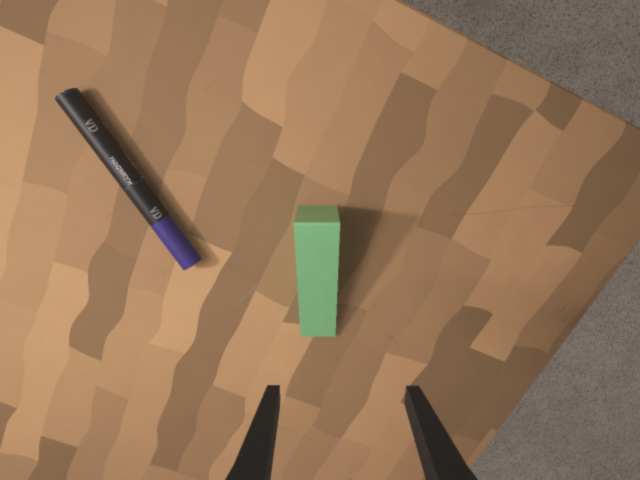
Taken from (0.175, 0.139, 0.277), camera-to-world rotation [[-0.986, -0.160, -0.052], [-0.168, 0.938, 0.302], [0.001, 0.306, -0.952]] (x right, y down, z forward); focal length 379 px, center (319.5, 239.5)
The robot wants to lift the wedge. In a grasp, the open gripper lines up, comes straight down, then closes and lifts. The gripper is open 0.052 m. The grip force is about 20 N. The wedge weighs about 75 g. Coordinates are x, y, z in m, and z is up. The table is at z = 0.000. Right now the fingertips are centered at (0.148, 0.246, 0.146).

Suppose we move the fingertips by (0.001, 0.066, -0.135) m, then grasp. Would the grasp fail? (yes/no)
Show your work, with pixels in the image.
Open fingertips: (284, 344) and (349, 344)
Their height above the table: 0.011 m
Way in: clear.
Between the pads: nothing. They close 0.007 m short of it.
Answer: yes

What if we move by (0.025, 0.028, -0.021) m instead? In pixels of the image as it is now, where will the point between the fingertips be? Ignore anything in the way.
(279, 404)
